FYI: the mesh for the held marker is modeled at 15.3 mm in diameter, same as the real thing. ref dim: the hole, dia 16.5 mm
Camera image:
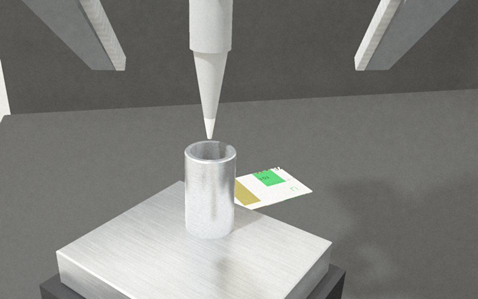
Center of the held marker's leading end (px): (209, 138)
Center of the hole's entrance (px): (210, 150)
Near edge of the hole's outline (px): (210, 160)
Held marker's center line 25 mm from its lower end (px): (210, 77)
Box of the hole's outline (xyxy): [190, 142, 231, 160]
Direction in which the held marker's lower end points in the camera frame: [-0.04, 0.90, 0.43]
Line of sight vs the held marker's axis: 66°
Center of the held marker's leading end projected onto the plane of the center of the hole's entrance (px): (209, 148)
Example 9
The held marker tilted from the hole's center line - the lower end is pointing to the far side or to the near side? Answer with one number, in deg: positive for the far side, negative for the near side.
0
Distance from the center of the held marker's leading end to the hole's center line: 0.0021 m
